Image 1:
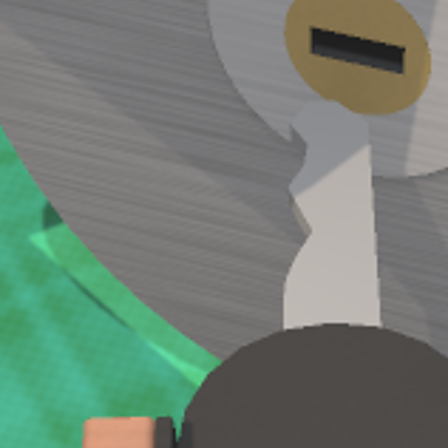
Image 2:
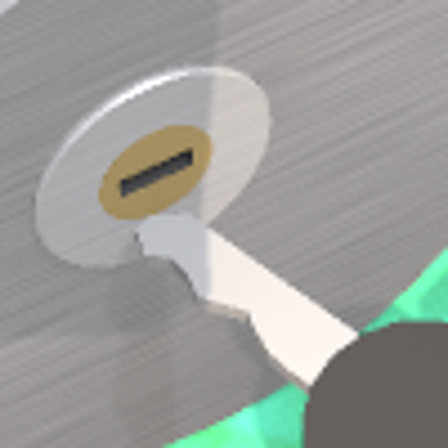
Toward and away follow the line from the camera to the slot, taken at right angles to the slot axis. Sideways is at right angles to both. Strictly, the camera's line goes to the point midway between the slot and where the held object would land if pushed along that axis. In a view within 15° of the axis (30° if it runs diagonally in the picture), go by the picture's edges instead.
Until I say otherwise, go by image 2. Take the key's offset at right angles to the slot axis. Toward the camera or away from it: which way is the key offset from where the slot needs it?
Away
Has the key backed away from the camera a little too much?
Yes
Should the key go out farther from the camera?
No
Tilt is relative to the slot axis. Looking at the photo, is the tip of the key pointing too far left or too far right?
It's pointing too far left.
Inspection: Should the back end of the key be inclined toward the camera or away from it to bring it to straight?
The back end should be inclined 8° toward the camera.
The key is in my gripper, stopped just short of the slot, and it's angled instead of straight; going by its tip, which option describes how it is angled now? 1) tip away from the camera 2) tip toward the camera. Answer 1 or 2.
2
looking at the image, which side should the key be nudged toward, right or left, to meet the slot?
right
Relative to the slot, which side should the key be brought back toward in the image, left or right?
Right
